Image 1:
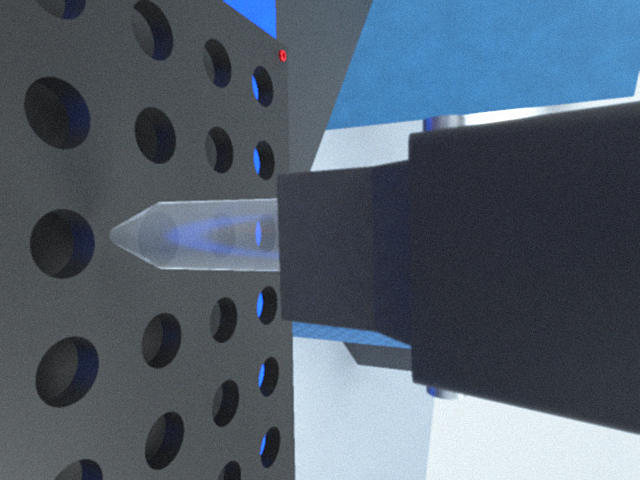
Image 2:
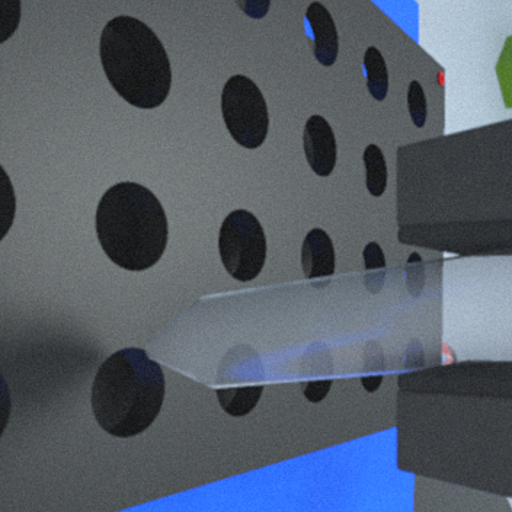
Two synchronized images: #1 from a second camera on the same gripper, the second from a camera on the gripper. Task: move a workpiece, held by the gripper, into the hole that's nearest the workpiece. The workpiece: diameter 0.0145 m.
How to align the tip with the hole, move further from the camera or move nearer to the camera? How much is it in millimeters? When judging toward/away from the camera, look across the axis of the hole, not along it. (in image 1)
7.5 mm nearer
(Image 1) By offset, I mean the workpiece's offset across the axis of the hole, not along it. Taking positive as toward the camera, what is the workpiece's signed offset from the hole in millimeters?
-7.5 mm
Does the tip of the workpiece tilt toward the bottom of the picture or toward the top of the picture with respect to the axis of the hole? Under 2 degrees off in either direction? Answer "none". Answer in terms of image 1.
none
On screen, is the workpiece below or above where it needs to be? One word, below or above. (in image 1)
above
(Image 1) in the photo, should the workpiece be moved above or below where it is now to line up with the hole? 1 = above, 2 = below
2
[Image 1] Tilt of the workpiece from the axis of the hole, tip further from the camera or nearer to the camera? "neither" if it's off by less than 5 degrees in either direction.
nearer
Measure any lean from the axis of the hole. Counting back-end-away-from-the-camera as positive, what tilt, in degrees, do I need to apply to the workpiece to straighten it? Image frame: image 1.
-7 degrees
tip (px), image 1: (115, 235)
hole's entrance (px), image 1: (64, 243)
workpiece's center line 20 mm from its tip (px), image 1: (191, 235)
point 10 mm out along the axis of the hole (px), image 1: (97, 244)
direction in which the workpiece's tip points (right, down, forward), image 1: [-0.95, 0.00, 0.31]
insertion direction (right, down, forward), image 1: [-0.91, 0.00, 0.41]
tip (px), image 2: (154, 348)
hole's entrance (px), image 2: (130, 392)
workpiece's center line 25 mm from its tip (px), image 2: (279, 333)
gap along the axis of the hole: 6.8 mm
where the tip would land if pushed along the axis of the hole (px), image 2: (123, 347)
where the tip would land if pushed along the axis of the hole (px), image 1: (94, 235)
